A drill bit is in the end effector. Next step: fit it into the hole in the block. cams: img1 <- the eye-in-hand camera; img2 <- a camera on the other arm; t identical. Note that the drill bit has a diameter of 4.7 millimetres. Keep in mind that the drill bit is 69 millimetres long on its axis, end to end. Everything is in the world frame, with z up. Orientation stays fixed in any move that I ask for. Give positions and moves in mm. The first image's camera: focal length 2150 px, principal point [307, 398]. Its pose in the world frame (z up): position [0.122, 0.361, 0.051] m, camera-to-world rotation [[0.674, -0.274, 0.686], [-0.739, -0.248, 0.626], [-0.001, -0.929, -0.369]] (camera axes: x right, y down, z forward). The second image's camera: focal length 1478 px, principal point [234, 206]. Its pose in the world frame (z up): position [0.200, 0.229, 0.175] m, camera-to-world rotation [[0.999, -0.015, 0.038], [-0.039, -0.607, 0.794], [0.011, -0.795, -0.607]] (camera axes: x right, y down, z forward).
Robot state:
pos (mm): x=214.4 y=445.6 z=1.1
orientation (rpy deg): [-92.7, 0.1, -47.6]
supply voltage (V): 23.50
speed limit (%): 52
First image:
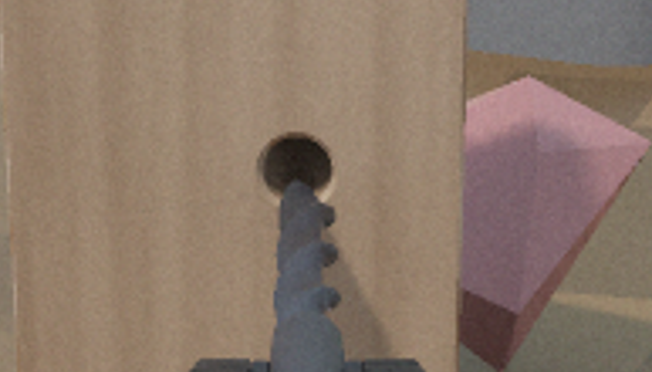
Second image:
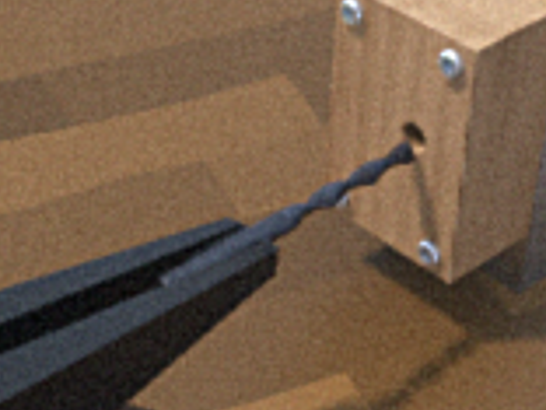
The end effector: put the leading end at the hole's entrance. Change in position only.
x=0.7 y=1.8 z=2.3
